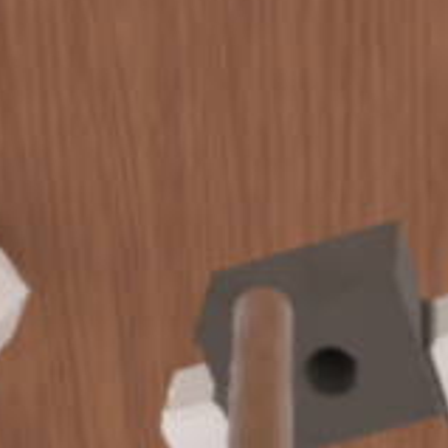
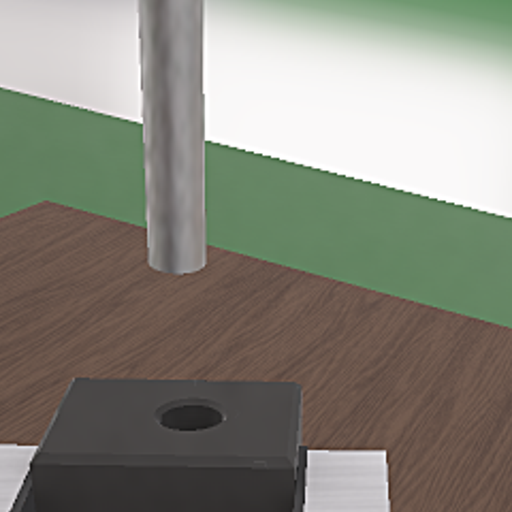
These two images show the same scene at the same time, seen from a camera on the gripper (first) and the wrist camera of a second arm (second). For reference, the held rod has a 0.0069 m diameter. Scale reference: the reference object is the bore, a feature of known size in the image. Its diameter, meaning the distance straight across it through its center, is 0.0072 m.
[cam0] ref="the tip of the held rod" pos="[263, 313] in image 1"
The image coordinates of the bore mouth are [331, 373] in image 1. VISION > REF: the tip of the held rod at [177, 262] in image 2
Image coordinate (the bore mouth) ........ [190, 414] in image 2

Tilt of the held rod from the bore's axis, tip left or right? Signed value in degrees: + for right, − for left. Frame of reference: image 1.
-4
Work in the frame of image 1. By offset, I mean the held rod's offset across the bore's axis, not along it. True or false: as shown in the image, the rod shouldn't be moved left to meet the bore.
True
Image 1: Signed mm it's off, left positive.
9.8 mm
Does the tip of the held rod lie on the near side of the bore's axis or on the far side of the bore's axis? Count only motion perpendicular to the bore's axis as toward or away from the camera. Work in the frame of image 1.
Near side
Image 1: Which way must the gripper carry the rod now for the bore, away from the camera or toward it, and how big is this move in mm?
Away from the camera, 12.4 mm.
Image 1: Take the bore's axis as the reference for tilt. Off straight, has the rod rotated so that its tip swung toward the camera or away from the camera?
Toward the camera
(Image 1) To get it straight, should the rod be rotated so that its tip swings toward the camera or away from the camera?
Away from the camera
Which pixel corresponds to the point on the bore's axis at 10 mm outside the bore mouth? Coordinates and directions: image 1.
[328, 406]
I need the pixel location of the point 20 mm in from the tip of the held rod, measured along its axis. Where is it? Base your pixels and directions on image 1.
[261, 393]
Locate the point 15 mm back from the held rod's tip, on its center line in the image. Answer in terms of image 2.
[174, 138]
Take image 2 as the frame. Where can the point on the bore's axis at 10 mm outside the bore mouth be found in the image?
[186, 333]
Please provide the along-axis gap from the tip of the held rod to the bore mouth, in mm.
12.8
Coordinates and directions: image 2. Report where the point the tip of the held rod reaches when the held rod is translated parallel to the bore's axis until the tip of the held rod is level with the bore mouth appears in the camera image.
[183, 359]
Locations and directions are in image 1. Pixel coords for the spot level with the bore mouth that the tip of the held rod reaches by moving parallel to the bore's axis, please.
[271, 274]
